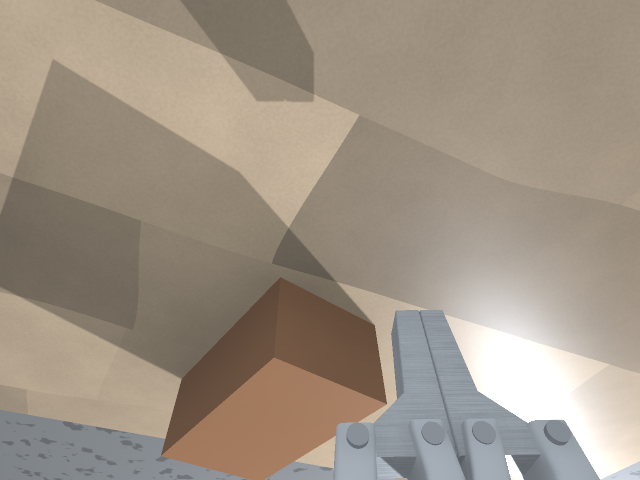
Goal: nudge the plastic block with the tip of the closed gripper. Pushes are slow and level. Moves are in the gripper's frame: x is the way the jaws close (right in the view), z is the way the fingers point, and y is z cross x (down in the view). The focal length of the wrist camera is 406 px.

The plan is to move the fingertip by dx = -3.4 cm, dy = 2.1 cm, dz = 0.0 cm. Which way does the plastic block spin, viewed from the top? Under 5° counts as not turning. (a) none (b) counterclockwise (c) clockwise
b

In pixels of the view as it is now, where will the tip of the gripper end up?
(297, 367)

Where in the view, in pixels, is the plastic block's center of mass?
(269, 389)
